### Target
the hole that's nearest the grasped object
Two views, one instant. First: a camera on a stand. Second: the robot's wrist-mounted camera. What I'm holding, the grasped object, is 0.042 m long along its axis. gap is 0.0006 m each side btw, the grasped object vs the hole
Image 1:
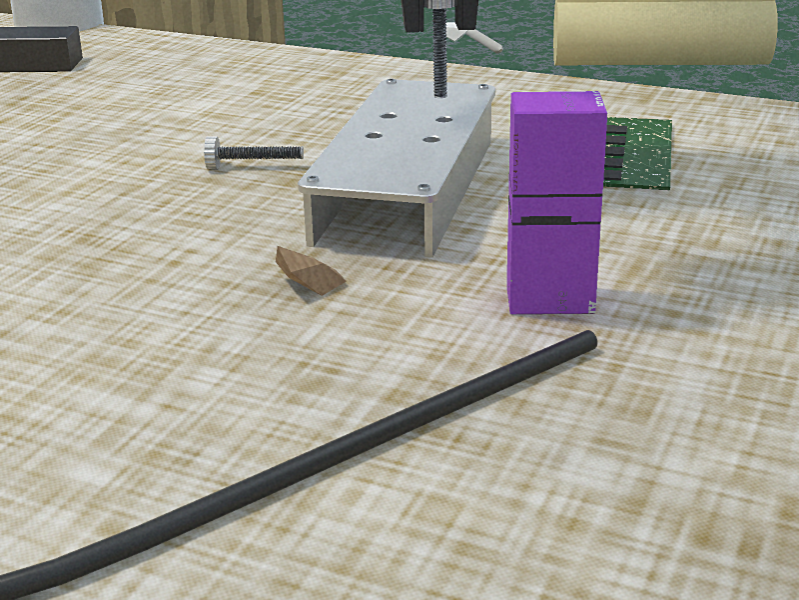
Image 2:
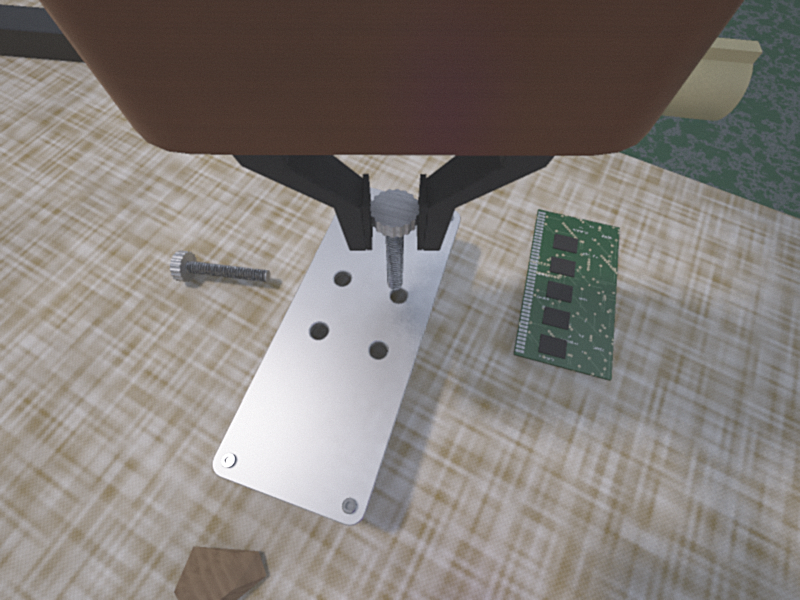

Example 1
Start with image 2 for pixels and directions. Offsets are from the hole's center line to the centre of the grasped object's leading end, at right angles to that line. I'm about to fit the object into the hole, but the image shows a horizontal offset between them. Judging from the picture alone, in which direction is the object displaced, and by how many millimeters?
Left, 1.5 mm.
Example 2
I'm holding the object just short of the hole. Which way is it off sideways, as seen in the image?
Left.
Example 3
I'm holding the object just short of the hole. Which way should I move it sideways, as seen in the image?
Right.
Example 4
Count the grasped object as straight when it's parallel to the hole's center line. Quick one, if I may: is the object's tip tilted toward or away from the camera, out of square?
Toward
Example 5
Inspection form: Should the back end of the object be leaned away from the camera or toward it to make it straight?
The back end should be leaned 3° toward the camera.
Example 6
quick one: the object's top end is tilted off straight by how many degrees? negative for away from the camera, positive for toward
-3°
